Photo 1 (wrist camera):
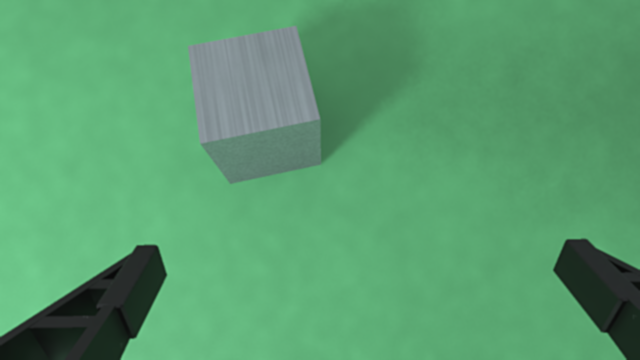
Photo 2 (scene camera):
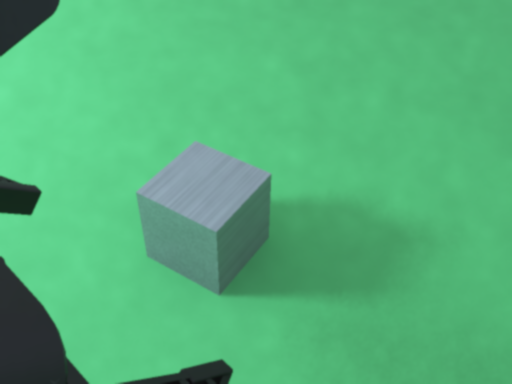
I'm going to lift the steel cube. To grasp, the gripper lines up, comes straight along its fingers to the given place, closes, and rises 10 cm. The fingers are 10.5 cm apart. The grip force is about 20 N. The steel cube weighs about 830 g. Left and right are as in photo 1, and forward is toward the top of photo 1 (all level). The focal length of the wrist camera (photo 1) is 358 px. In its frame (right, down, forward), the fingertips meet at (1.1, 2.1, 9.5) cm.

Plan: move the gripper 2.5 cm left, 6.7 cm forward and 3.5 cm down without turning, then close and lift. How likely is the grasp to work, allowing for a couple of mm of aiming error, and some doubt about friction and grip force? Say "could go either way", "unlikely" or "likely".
could go either way
